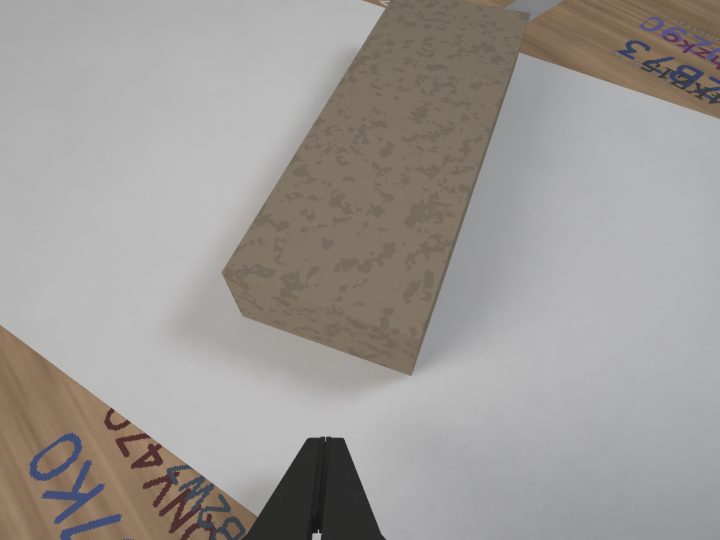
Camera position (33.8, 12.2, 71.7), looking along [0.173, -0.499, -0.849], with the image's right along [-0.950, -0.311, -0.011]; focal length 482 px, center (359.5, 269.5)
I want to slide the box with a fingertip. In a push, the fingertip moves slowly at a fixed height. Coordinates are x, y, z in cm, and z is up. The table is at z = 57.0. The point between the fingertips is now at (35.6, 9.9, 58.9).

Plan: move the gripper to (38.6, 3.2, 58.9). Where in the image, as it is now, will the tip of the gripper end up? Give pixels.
(313, 216)

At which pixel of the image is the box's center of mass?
(403, 147)

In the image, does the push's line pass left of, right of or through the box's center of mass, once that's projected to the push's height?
Left of it

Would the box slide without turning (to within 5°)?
No

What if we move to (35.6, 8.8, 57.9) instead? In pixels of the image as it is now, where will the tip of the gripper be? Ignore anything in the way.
(342, 413)

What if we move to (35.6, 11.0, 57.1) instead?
(317, 495)

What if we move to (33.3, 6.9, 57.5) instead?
(435, 379)

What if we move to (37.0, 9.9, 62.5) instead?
(246, 380)

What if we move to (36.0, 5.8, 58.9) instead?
(362, 303)

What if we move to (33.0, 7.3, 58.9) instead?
(450, 379)
